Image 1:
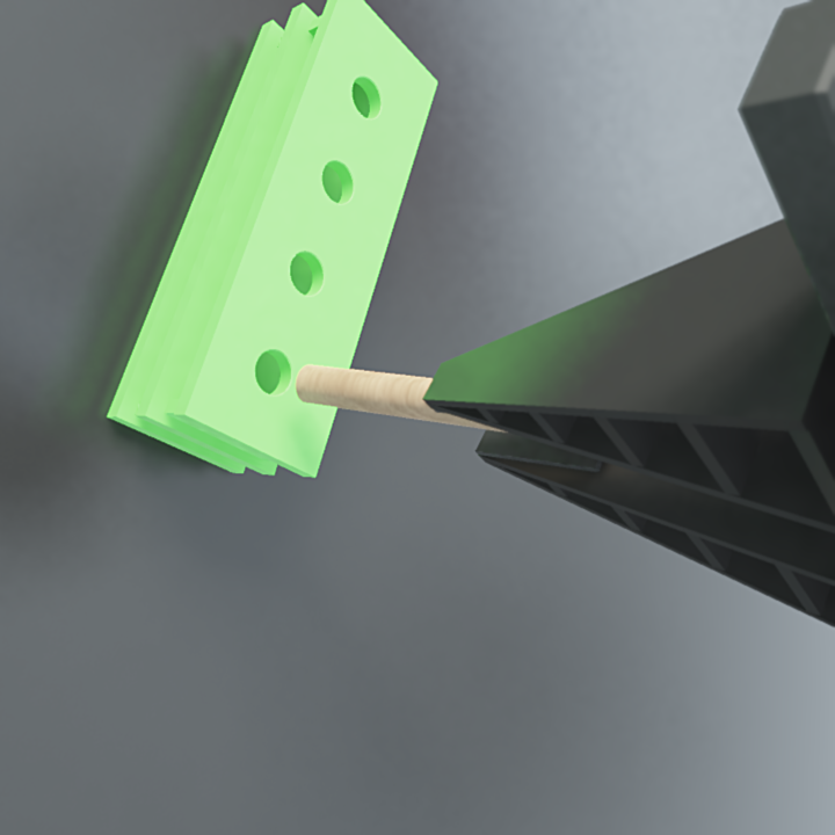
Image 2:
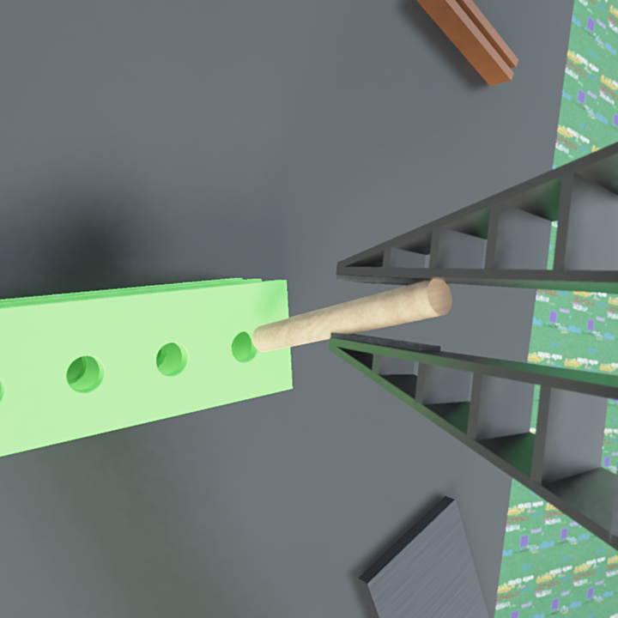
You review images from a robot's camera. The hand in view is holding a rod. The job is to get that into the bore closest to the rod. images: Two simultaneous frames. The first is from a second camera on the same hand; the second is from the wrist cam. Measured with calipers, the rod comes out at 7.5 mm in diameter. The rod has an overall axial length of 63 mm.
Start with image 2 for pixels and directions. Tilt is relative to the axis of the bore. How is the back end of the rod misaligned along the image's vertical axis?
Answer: Tilted up
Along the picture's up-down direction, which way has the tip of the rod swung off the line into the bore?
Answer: Downward
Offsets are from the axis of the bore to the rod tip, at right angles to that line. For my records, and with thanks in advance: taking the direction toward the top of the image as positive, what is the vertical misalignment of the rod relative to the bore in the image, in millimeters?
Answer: +3.3 mm
